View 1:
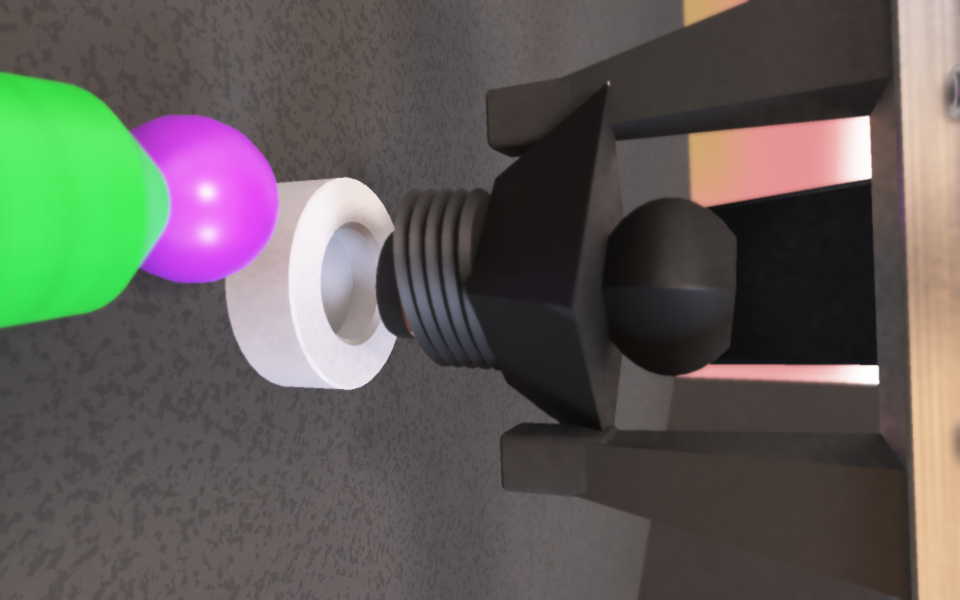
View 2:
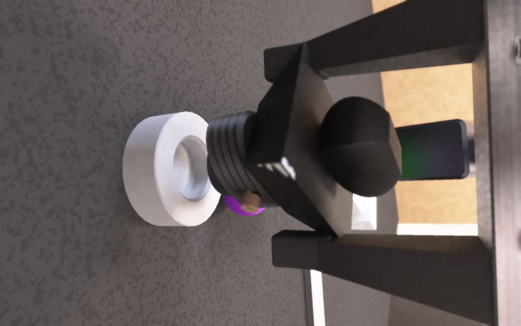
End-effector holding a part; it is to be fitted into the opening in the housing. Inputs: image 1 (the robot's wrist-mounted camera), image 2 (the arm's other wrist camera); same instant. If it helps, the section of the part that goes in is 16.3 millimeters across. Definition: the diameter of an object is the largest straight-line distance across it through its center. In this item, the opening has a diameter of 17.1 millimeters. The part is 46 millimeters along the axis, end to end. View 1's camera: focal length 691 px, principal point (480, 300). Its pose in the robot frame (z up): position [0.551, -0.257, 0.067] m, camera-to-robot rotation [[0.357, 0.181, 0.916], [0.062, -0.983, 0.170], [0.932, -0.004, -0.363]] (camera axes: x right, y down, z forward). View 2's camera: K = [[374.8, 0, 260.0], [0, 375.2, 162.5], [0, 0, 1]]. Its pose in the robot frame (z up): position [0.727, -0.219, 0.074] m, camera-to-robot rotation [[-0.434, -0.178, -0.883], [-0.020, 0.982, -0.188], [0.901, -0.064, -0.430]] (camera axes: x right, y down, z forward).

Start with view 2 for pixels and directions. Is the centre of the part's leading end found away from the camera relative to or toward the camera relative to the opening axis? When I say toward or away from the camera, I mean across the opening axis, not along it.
away

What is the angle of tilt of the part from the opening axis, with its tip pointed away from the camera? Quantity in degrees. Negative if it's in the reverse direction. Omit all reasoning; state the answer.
3

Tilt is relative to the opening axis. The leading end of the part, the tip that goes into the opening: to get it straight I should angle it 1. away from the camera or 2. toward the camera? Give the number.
2
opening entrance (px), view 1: (356, 283)
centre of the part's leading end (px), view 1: (399, 282)
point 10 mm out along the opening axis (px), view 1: (414, 283)
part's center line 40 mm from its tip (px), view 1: (684, 292)
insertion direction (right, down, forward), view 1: [-0.93, 0.00, 0.36]
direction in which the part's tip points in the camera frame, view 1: [-0.95, -0.04, 0.31]
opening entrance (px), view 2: (194, 168)
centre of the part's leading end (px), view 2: (223, 167)
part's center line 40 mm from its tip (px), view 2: (368, 148)
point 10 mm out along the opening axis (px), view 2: (224, 166)
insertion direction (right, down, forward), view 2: [-0.90, 0.06, 0.43]
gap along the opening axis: 8.5 mm
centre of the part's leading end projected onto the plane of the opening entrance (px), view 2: (198, 168)
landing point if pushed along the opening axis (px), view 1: (349, 282)

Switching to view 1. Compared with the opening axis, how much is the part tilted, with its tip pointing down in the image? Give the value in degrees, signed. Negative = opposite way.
-3

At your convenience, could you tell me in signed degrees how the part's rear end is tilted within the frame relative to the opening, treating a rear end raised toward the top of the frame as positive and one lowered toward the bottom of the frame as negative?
-3°
